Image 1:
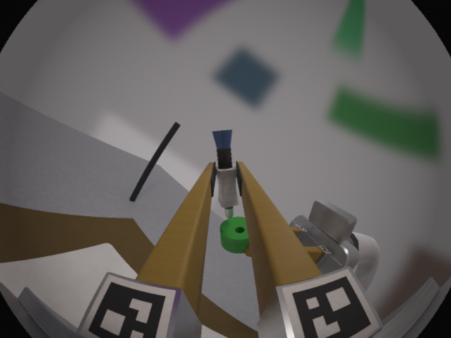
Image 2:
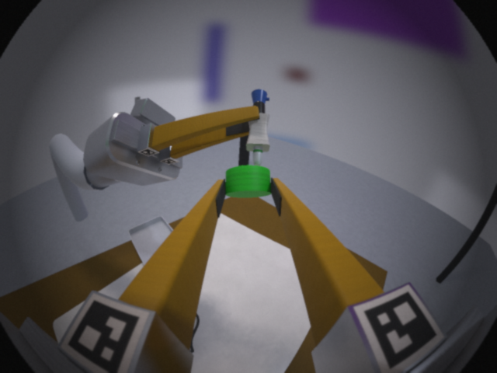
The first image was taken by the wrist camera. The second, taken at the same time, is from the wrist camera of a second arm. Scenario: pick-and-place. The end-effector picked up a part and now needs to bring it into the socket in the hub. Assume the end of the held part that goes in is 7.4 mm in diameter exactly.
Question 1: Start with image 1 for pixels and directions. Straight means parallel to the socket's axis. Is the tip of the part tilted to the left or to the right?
The tip is tilted to the right.

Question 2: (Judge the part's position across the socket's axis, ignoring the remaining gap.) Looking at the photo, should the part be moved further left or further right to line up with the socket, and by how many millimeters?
Further right, 8.0 mm

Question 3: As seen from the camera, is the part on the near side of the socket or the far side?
far

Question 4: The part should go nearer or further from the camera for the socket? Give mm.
Nearer, 9.1 mm.

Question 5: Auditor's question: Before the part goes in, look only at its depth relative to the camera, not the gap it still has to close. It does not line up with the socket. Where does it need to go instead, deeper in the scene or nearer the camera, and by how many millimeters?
Nearer the camera, 9.1 mm

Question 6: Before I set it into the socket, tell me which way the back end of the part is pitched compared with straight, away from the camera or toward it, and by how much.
Away from the camera by 4°
